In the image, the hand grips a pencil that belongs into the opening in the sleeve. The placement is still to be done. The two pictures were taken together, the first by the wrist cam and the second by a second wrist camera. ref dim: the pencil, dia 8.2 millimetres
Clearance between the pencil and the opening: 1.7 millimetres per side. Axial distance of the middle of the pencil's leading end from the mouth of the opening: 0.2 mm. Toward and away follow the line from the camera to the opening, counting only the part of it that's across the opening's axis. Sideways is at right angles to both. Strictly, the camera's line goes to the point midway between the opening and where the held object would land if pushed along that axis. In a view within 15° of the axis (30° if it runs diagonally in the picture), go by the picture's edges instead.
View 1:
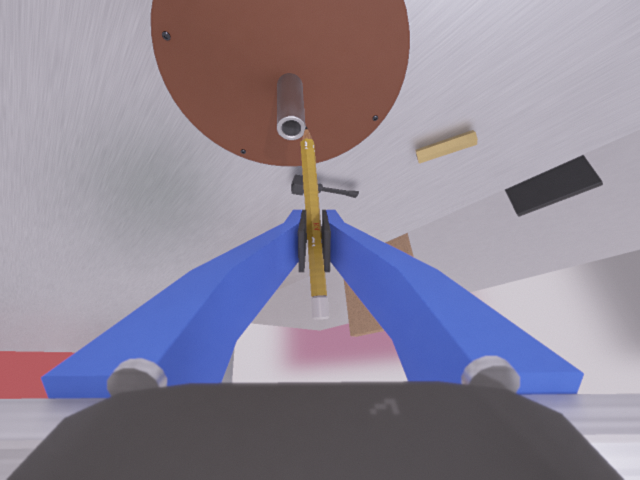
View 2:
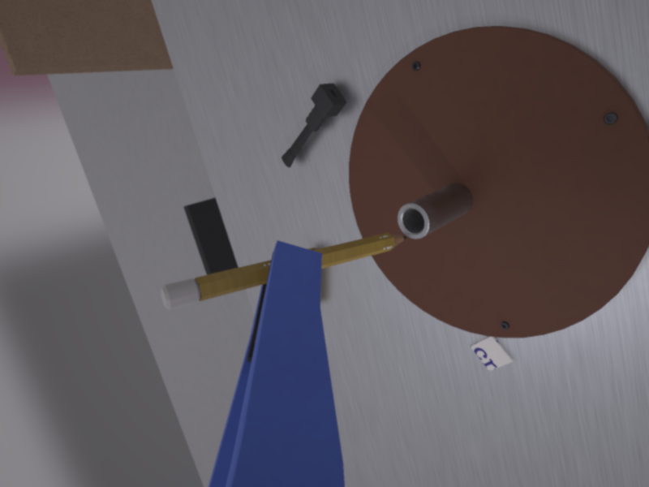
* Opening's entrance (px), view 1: x=291, y=129
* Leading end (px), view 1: x=306, y=126
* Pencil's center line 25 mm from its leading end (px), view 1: x=309, y=164
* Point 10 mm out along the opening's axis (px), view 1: x=291, y=141
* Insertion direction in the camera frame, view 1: [-0.07, -0.88, 0.47]
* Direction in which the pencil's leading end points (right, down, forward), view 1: [-0.08, -0.96, 0.29]
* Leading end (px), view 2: x=406, y=237
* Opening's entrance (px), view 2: x=412, y=221
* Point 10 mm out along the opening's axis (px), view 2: x=399, y=228
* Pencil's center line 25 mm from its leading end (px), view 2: x=364, y=247
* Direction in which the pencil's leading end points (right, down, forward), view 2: [0.82, -0.19, 0.54]
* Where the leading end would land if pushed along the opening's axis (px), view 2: x=406, y=237
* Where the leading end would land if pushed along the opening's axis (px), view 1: x=306, y=126
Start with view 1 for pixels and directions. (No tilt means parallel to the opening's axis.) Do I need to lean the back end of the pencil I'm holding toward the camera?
Yes.
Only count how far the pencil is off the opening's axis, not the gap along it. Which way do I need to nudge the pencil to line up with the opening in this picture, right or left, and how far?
Left, 8.7 mm
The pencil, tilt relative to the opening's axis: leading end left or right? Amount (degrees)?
1 degree left
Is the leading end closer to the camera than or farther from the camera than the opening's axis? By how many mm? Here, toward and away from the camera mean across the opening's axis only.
1.5 mm closer
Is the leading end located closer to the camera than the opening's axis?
Yes
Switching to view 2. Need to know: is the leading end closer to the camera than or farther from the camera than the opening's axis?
Farther
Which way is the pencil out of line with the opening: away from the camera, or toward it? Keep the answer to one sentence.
It is out of line away from the camera.
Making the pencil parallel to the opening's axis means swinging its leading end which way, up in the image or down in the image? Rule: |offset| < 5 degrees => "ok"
Up
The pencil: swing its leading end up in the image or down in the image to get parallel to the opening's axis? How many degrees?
10 degrees up
